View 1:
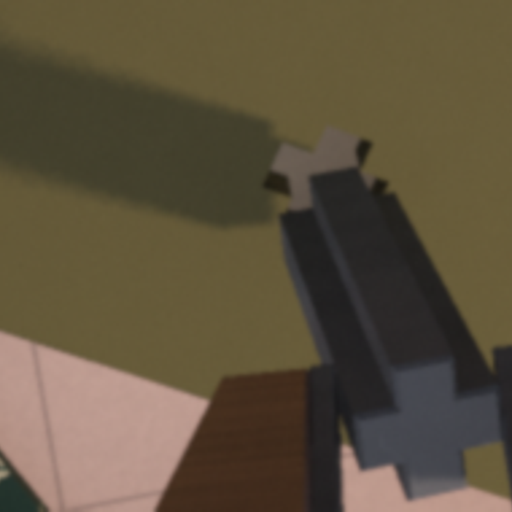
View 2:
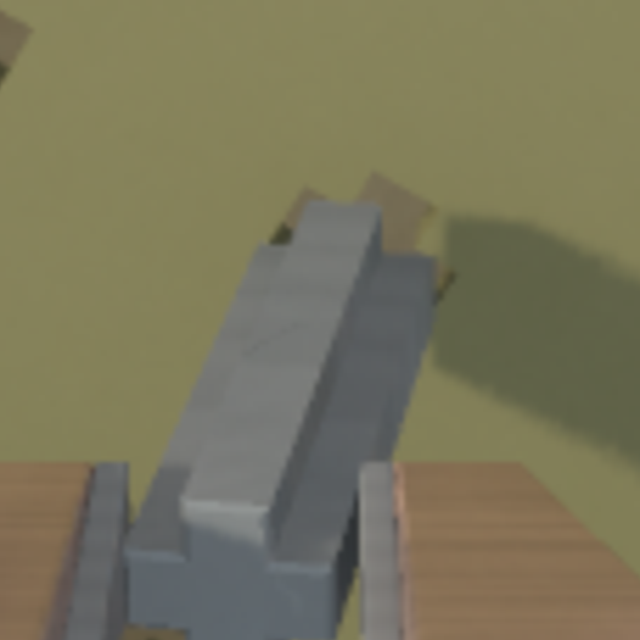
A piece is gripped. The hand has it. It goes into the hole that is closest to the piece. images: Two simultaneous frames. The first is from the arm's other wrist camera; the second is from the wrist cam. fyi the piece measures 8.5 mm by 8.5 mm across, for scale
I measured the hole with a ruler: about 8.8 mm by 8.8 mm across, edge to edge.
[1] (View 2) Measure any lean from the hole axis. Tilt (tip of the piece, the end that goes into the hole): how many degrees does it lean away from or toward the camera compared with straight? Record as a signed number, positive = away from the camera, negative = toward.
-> -5°
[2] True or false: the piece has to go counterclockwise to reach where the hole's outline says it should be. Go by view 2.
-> False.
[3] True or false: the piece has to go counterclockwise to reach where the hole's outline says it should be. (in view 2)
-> False.
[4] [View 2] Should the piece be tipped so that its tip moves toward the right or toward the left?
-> Its tip should move toward the left.
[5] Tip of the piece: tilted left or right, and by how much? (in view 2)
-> Right by 4°
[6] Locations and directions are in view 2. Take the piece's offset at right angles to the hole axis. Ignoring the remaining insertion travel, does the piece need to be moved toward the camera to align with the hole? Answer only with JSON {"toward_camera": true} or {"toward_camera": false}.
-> {"toward_camera": false}
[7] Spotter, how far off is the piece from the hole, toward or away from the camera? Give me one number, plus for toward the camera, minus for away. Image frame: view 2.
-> +1 mm
